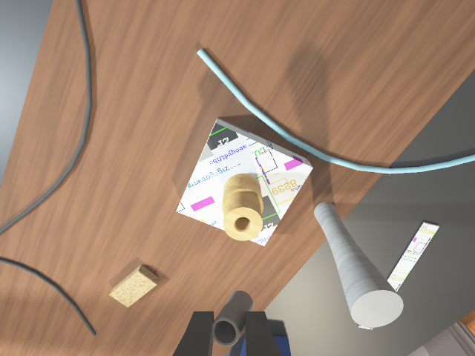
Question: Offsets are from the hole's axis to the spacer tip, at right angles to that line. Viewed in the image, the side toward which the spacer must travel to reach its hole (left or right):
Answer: Right

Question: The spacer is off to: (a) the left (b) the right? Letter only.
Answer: a

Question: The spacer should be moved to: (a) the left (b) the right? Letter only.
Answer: b

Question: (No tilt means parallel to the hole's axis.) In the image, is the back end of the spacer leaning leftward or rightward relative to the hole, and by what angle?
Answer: Leftward, 15°

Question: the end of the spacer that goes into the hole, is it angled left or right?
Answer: right

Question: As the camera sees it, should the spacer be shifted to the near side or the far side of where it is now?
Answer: the far side

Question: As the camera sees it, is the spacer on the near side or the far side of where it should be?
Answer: the near side

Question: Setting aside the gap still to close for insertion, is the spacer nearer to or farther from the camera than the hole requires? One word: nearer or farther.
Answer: nearer

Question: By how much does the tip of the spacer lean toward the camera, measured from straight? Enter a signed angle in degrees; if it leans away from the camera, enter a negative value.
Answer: -22°

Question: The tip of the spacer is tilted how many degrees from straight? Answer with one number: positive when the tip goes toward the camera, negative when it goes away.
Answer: -22°

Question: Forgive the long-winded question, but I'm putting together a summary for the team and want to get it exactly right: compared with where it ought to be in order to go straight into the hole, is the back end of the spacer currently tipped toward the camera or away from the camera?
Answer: Toward
